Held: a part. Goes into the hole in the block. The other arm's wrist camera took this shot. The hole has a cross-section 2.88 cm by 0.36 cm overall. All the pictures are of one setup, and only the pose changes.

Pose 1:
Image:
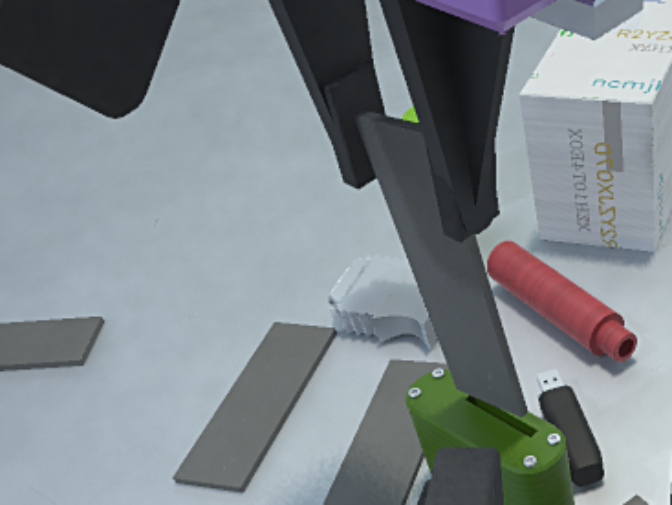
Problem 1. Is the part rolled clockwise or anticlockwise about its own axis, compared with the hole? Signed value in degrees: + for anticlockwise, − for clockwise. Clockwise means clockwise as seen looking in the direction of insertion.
+2
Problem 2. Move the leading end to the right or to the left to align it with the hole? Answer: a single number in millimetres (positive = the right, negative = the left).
+2
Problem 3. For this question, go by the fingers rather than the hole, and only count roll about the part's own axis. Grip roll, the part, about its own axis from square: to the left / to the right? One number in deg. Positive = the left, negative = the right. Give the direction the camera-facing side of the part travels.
-2
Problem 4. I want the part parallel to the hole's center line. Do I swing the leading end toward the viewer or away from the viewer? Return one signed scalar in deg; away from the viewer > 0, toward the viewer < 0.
+4
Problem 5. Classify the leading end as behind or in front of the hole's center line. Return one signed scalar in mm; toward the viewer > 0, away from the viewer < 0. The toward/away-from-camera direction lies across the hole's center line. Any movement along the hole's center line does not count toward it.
-1
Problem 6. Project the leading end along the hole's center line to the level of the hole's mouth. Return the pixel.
(494, 412)

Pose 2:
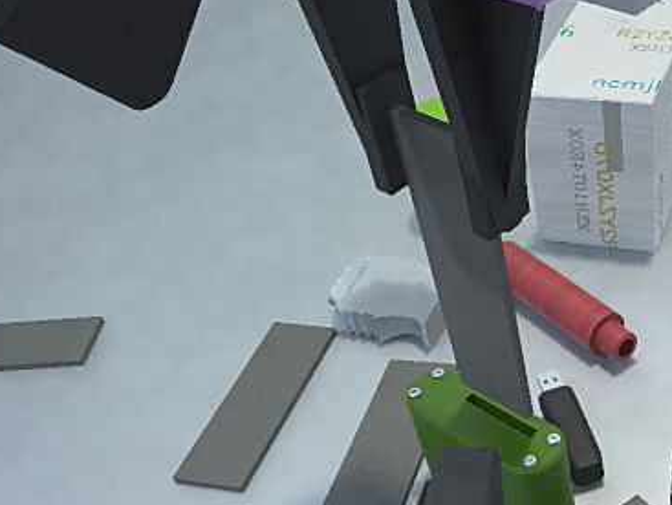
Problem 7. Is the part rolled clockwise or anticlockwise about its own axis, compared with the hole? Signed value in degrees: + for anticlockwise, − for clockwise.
0
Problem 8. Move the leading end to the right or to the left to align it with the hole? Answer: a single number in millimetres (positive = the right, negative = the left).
0
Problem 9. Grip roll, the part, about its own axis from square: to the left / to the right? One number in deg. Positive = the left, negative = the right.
0
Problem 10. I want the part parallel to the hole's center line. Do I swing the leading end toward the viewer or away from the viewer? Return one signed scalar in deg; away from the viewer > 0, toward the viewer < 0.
0
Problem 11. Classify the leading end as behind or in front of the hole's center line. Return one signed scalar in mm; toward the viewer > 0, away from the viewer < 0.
0
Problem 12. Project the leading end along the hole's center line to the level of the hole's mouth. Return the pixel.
(500, 414)

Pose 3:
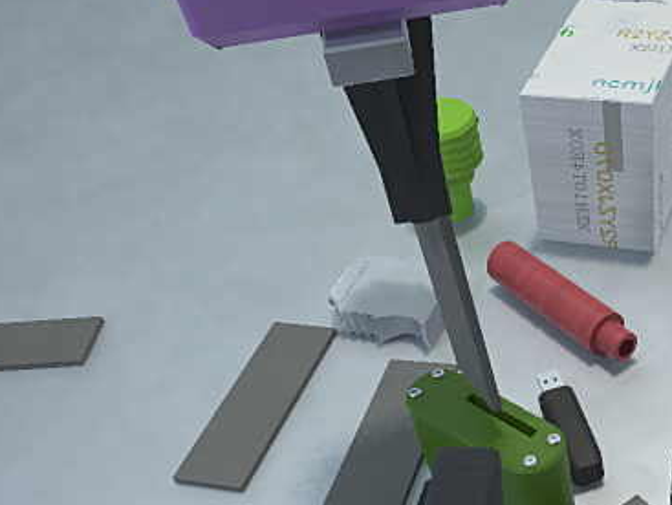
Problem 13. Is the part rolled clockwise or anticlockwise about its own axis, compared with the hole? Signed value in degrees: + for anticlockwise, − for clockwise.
-21
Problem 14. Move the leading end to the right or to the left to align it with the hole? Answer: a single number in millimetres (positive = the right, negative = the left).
+4
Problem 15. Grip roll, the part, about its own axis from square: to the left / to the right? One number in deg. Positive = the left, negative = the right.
-19
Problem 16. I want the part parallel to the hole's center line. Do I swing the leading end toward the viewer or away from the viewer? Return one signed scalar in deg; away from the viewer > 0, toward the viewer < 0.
+7
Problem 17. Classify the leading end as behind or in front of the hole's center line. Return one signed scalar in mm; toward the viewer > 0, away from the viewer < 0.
-6
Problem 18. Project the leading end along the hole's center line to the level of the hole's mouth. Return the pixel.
(484, 405)
